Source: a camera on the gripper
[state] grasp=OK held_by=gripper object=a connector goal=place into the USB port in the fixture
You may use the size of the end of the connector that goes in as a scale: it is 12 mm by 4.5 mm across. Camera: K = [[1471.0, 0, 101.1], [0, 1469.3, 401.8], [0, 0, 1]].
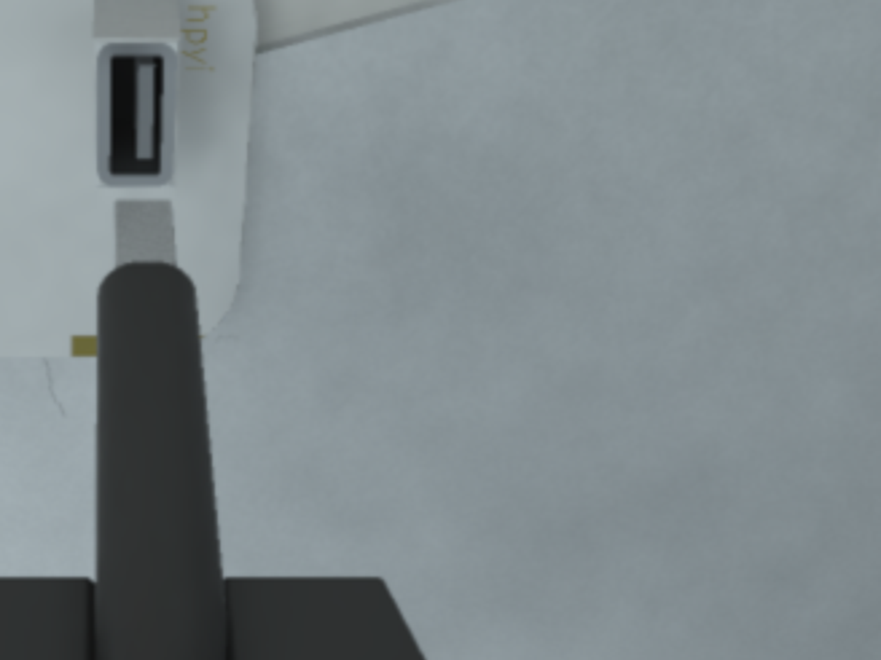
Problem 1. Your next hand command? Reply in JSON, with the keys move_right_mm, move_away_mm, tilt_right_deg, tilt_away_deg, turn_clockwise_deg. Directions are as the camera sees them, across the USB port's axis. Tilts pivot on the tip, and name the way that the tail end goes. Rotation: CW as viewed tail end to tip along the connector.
{"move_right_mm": 0.0, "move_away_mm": -0.1, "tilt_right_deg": 0, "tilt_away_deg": 0, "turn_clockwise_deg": 0}
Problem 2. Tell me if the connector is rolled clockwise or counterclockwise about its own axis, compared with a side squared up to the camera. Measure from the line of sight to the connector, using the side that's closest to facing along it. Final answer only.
Clockwise
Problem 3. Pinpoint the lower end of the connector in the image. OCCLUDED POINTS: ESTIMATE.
(141, 264)
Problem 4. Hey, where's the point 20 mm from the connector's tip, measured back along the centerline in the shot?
(148, 419)
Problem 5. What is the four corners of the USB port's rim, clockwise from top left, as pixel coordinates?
(109, 54), (164, 54), (160, 175), (109, 175)
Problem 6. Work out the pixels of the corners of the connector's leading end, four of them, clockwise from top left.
(113, 198), (172, 198), (167, 326), (113, 326)
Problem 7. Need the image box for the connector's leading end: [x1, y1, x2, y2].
[113, 198, 172, 326]
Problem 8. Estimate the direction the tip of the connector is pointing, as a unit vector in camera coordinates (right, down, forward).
[0.00, -0.61, 0.79]
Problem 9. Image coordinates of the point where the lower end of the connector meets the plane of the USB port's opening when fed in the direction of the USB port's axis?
(135, 117)
